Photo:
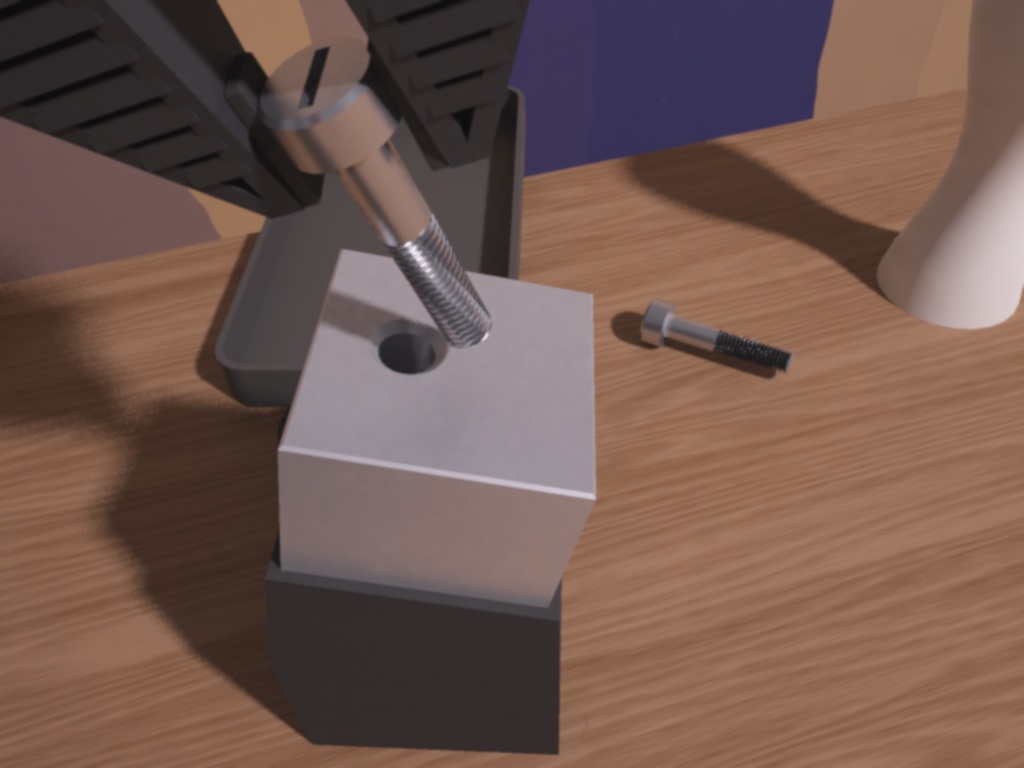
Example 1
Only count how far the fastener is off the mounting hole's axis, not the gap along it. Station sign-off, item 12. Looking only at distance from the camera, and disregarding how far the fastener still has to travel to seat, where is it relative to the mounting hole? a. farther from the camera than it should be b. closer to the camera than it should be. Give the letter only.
b
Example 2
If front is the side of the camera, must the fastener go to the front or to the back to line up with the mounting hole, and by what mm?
To the back, 3.1 mm.
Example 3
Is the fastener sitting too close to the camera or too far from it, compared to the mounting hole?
Too close
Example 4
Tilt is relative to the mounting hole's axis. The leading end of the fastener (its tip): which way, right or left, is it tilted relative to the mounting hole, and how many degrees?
Right, 28°
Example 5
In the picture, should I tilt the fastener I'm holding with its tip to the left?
Yes
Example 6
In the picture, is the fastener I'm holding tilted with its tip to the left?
No
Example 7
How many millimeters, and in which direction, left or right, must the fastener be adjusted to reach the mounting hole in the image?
9.2 mm, left
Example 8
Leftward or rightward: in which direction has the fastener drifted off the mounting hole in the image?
Rightward
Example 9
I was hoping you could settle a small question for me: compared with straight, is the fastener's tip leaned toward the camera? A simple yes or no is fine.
No
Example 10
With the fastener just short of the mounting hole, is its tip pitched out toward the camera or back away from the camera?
Back away from the camera
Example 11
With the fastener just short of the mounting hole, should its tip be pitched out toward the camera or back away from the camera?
Out toward the camera
